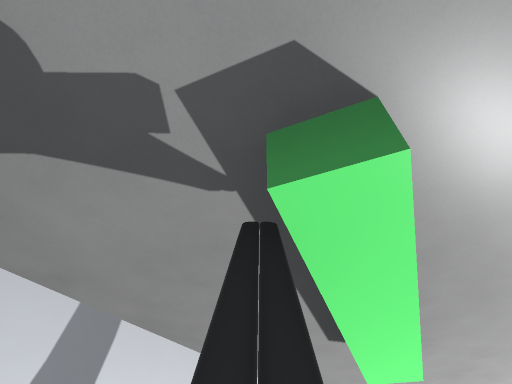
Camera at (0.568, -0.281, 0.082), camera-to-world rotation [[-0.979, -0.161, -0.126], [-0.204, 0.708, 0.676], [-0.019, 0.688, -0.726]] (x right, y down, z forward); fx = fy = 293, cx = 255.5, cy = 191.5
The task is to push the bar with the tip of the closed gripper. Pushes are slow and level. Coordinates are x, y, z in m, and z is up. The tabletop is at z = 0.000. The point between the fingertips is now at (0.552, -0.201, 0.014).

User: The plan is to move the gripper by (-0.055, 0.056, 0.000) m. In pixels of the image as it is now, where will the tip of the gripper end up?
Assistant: (340, 309)

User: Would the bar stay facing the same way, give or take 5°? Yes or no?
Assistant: Yes
